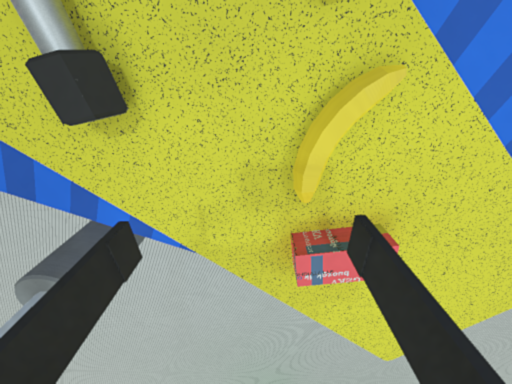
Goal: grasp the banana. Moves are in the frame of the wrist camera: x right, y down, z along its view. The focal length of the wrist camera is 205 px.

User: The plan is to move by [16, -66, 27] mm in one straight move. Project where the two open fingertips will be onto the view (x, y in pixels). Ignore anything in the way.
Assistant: [186, 126] and [355, 120]

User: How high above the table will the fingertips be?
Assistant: 48 mm

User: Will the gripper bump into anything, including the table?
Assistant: No.
